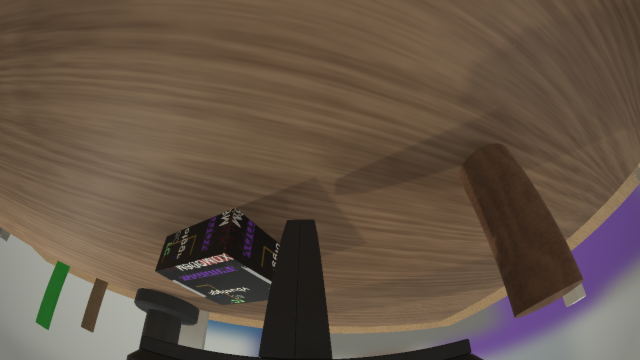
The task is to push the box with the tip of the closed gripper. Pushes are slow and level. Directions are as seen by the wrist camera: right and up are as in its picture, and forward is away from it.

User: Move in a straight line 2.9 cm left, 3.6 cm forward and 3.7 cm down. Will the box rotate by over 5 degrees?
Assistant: Yes.

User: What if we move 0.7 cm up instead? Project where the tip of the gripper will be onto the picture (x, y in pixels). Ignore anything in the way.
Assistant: (301, 210)
